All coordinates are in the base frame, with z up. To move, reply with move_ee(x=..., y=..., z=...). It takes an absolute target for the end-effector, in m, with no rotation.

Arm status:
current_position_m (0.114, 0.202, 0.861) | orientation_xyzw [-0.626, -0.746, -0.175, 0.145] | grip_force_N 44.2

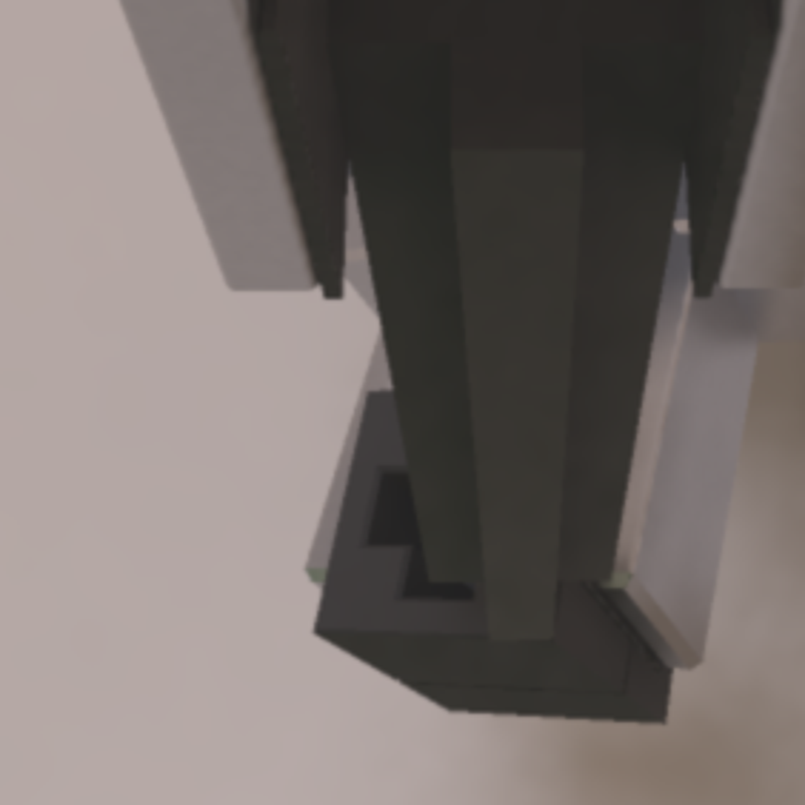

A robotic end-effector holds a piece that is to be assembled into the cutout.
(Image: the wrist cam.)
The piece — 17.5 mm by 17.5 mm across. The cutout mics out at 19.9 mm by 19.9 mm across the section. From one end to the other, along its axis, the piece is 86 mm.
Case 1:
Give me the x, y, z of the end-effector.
(0.114, 0.202, 0.861)
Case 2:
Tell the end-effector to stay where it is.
move_ee(x=0.114, y=0.202, z=0.861)
